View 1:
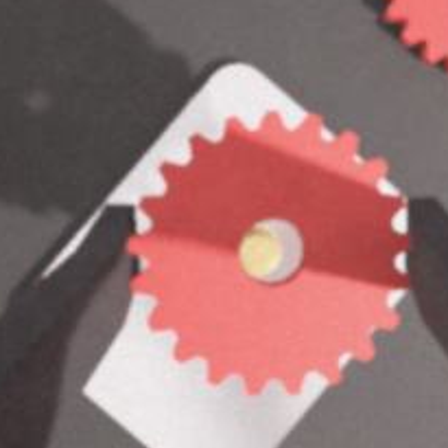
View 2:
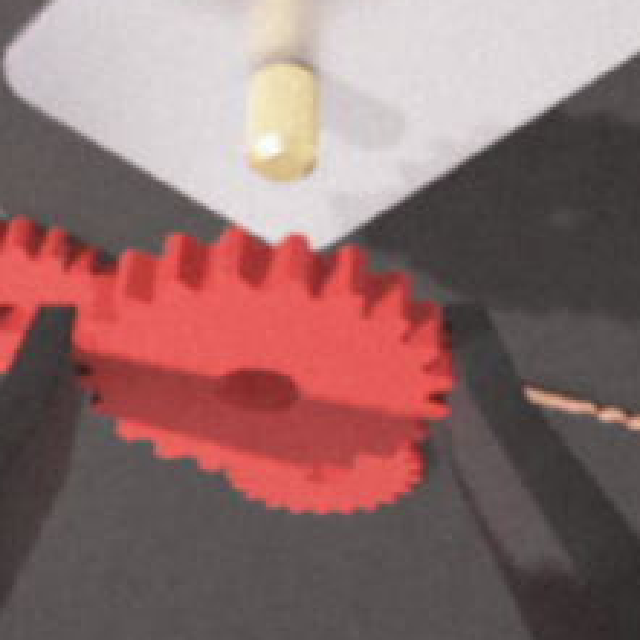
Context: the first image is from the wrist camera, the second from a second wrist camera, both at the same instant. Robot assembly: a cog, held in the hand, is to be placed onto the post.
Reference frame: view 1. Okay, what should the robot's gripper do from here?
Swing the cog's rear end 3 degrees left, pivoting on its leading end. Move the cog 2 mm left and 3 mm down in the image. Then guide it straight on.
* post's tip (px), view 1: [257, 252]
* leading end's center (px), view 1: [270, 249]
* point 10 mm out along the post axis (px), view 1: [258, 255]
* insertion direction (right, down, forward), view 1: [-0.03, 0.02, 1.00]
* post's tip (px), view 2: [281, 168]
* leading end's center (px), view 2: [262, 346]
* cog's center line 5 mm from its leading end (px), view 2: [260, 374]
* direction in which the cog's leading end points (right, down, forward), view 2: [0.08, -0.83, 0.56]
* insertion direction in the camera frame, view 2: [0.04, -0.84, 0.54]
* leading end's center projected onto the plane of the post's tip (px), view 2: [269, 180]
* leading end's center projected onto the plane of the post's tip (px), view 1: [265, 239]
